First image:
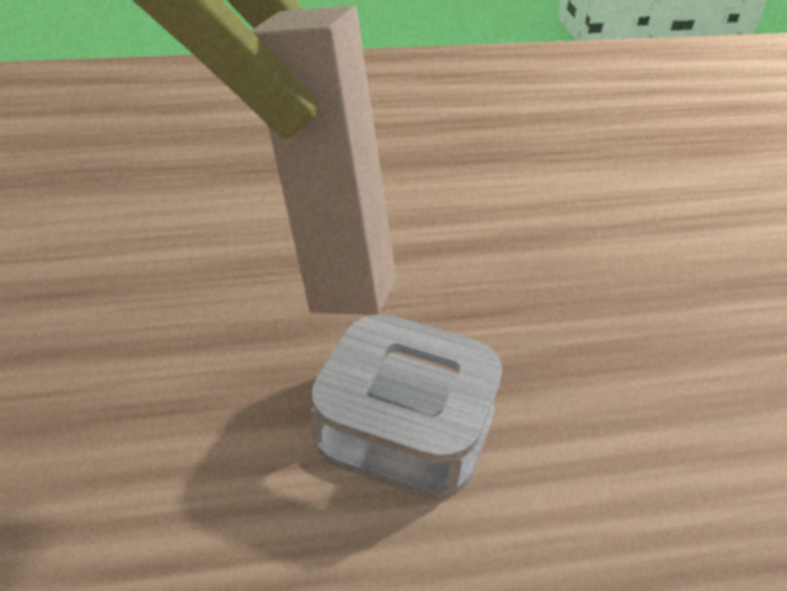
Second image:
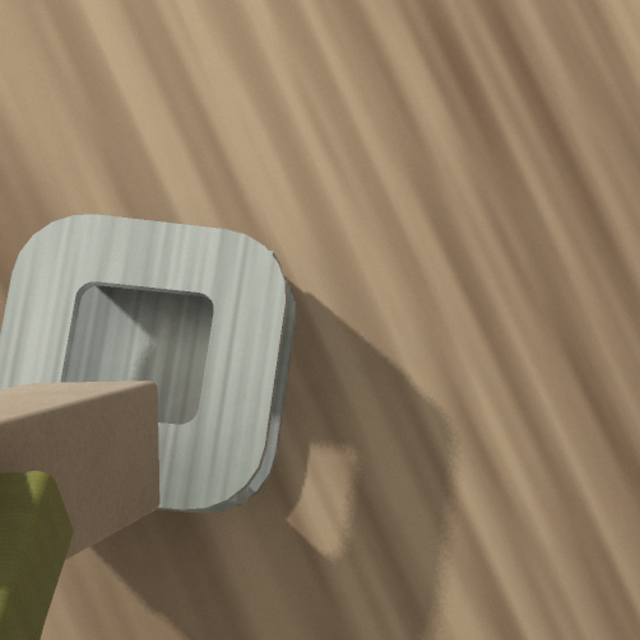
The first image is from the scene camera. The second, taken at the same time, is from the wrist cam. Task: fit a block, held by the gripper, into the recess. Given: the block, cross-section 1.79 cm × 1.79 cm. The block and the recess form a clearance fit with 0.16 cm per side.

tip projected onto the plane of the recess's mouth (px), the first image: (352, 365)
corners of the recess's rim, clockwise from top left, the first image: (390, 341), (463, 363), (438, 419), (361, 394)
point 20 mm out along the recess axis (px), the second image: (108, 332)
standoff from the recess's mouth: 25.2 mm
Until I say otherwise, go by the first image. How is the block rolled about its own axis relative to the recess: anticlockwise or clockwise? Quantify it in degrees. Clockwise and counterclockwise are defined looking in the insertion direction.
anticlockwise, 7 deg
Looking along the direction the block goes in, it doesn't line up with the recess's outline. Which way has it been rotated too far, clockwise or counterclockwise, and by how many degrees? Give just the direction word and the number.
counterclockwise 7
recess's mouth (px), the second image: (137, 352)
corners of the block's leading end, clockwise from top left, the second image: (29, 386), (155, 383), (157, 506), (31, 509)
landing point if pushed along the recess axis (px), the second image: (132, 459)
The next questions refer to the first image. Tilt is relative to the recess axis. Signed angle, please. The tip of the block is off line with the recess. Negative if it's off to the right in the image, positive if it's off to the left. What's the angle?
-10°
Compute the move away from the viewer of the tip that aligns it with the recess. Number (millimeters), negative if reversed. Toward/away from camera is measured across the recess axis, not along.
-3.7
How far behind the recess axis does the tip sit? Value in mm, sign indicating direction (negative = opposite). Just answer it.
3.7
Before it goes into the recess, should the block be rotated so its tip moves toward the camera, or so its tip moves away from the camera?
It should be rotated so its tip moves away from the camera.
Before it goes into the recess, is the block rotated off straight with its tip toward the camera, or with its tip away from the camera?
It's rotated with its tip toward the camera.
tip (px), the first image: (353, 295)
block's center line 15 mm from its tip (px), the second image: (49, 462)
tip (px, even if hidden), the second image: (93, 446)
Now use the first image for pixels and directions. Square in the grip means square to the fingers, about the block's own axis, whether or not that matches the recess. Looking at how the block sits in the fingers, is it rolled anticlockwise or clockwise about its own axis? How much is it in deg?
0 deg
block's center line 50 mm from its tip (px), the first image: (317, 98)
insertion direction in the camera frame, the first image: [-0.04, 0.75, 0.66]
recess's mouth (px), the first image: (413, 378)
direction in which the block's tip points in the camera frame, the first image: [0.13, 0.84, 0.53]
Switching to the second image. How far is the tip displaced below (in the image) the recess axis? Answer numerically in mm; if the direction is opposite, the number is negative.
16.8
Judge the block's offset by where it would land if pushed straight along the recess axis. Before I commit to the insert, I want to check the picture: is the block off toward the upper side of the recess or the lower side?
It's off toward the lower side in the picture.
